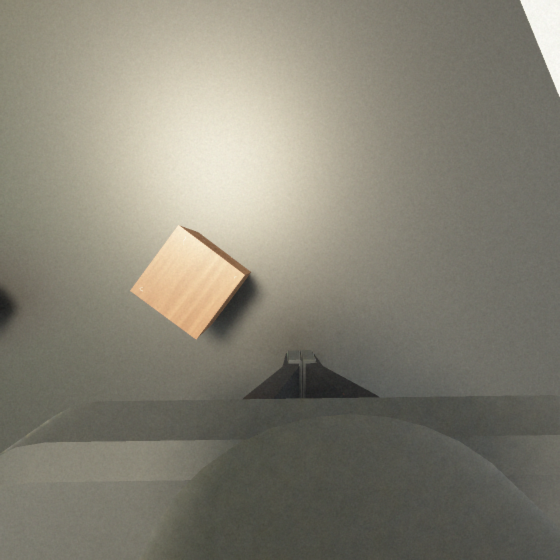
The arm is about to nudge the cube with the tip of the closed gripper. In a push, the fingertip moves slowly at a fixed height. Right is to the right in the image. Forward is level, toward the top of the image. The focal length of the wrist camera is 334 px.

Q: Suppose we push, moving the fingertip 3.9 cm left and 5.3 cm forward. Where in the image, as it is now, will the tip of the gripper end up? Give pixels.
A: (219, 267)

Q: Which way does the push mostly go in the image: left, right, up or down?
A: up

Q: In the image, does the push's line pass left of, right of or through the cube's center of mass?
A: Right of it

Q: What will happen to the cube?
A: It slides, and turns counterclockwise by about 40° (seen from above).
